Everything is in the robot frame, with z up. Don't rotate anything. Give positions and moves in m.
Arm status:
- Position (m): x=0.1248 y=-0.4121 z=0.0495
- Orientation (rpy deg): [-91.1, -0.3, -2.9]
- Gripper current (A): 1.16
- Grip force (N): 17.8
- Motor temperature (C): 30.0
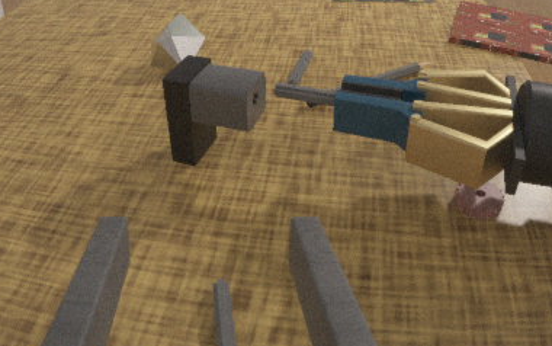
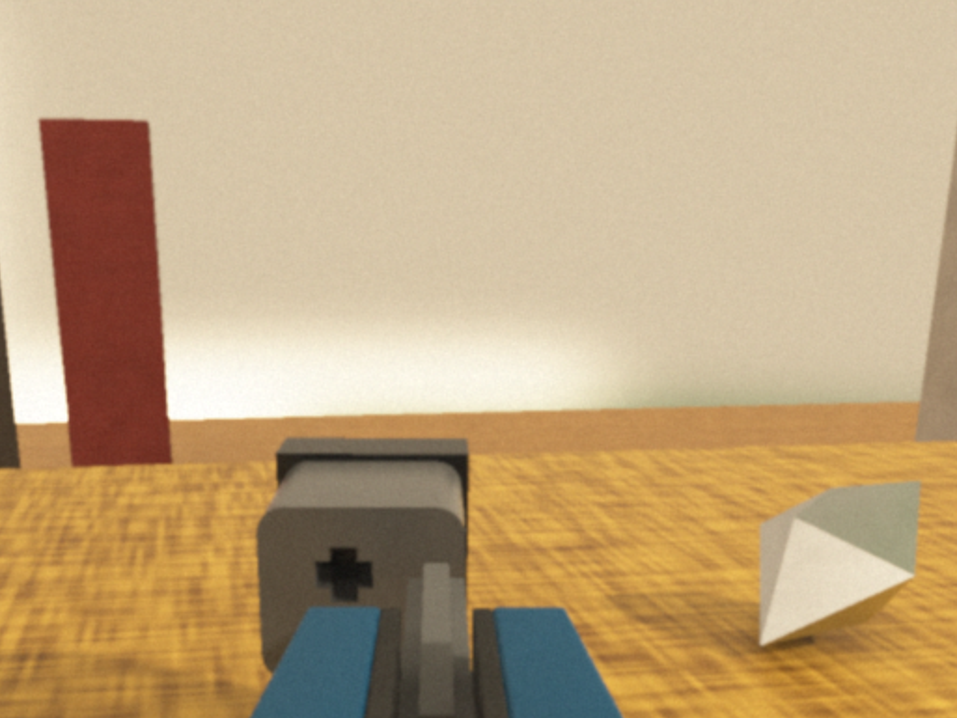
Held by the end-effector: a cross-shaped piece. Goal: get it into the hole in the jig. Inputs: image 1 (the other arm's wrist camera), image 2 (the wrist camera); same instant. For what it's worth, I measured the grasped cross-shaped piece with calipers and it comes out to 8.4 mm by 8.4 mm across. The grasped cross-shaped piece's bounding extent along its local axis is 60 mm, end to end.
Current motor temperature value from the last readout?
30.0 C
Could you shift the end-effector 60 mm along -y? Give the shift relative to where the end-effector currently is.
x=0.0000 y=-0.0600 z=0.0000
